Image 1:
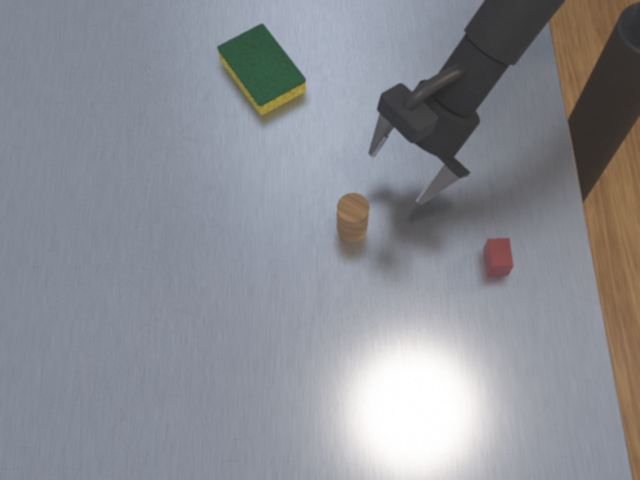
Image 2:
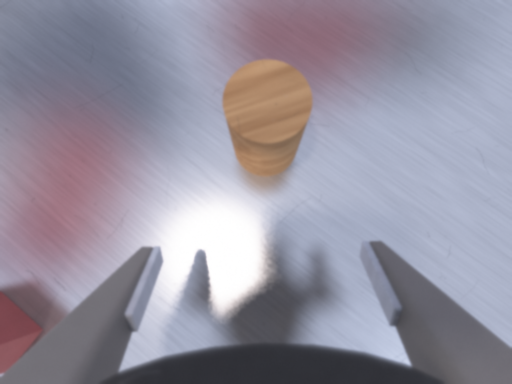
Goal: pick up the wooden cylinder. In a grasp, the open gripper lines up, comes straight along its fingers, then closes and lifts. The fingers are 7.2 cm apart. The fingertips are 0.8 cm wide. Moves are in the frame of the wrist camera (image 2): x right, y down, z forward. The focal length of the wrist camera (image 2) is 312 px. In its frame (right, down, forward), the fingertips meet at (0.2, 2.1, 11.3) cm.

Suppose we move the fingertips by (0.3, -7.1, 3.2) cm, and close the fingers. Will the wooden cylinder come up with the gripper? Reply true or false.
true

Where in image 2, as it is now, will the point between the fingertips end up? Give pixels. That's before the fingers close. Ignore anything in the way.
(267, 84)

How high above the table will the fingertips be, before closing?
3.7 cm

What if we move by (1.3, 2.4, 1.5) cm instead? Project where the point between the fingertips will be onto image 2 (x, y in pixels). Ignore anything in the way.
(291, 301)

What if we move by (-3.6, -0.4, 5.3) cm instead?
(192, 225)
